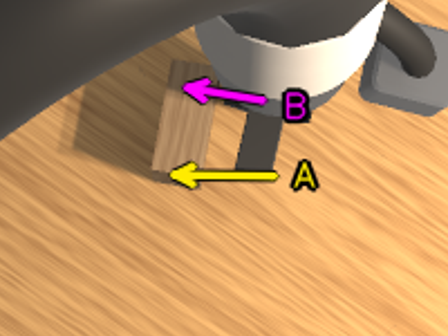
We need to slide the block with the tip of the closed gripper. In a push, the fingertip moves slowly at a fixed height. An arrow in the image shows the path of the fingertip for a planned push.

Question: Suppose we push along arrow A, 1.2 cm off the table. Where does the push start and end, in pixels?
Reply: From (274, 176) to (175, 174)

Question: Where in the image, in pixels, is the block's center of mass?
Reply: (186, 124)

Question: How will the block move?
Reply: It slides, and turns clockwise by about 35° (seen from above).
